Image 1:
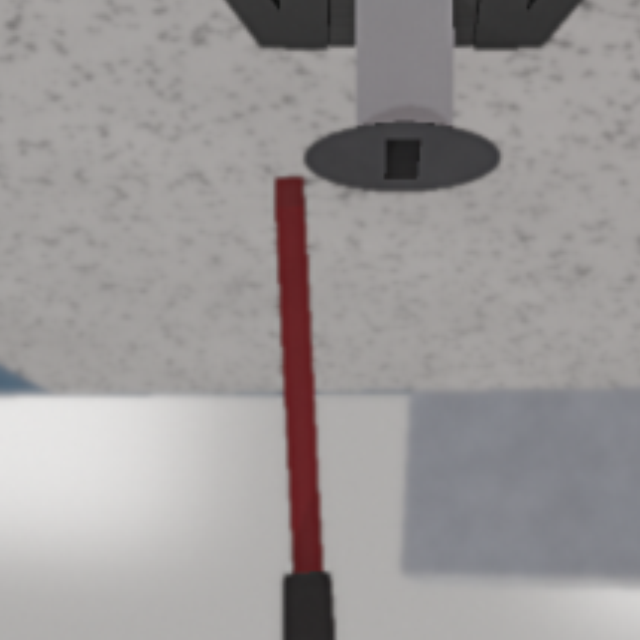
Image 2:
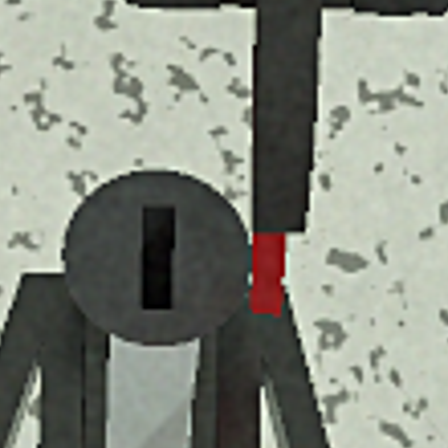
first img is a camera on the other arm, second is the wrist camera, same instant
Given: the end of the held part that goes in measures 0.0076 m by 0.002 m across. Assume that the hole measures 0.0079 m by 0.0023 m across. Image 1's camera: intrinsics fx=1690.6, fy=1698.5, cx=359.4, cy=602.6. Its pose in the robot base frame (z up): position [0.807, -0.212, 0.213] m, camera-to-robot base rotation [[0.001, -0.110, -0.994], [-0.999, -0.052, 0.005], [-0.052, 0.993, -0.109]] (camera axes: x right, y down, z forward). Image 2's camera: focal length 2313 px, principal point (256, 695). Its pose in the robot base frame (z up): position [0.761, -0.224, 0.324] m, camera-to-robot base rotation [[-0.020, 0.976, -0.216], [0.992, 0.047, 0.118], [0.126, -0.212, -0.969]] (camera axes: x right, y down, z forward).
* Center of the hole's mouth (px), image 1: (402, 159)
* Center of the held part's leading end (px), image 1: (289, 181)
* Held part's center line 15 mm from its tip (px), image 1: (300, 402)
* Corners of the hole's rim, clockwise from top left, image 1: (386, 137), (421, 137), (417, 179), (384, 179)
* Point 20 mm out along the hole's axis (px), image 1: (402, 447)
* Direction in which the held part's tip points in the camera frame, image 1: [-0.05, -1.00, 0.08]
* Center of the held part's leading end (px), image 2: (266, 281)
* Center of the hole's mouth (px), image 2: (157, 257)
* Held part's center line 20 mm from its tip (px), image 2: (274, 146)
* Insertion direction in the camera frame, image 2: [-0.07, 0.23, 0.97]
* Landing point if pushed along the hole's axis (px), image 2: (263, 294)
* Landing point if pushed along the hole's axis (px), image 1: (289, 146)

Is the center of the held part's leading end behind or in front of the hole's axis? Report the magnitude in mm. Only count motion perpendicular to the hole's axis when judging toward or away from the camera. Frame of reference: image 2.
1.7 mm in front

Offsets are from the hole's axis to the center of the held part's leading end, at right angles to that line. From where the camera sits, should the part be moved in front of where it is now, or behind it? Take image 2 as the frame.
behind

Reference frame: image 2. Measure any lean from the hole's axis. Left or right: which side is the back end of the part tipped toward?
Left

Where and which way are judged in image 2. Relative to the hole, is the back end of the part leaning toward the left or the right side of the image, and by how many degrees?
Toward the left side, 3 degrees

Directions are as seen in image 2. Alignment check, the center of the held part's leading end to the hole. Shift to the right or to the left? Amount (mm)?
7.8 mm left

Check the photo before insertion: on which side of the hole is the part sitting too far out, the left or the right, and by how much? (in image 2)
The right, 7.8 mm

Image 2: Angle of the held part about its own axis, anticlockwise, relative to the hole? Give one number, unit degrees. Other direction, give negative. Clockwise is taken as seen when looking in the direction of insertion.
0
